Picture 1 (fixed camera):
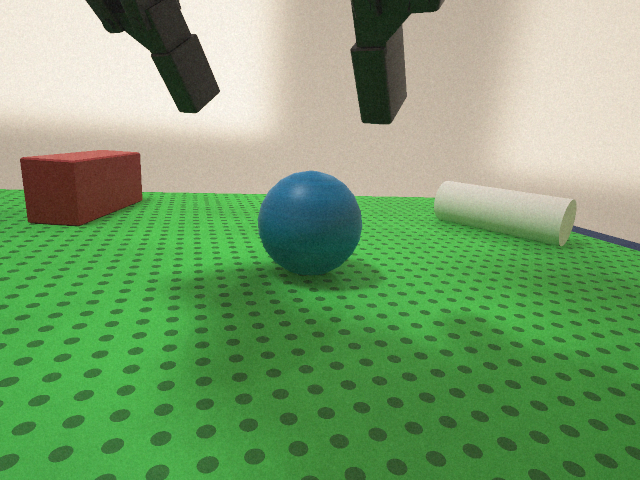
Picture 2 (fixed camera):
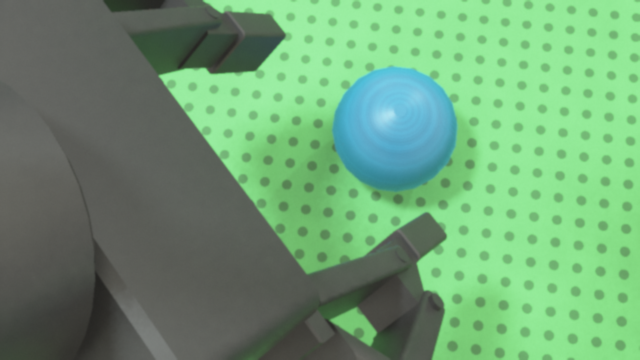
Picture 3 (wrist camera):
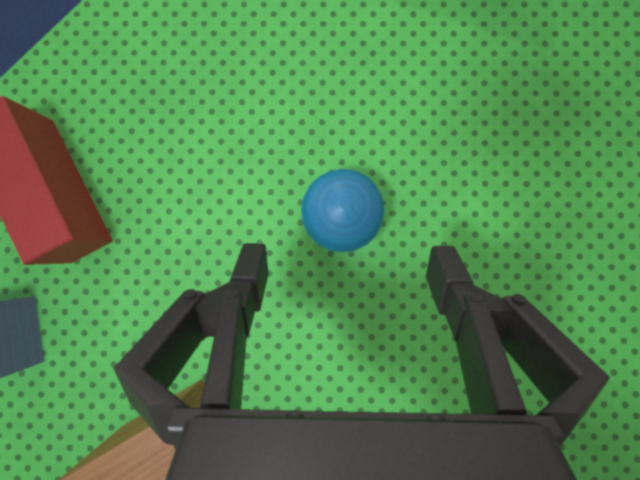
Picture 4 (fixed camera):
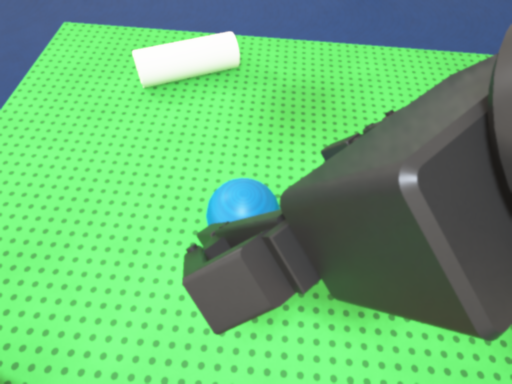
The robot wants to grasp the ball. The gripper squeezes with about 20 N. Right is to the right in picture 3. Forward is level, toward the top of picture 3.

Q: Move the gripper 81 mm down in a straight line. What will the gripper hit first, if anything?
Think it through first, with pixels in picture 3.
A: Path of the gripper's tip: [347, 260] to [340, 259]
Height above the table: 77 mm to -4 mm
After 73 mm, a finger hits the table at [272, 268].
Answer: The table
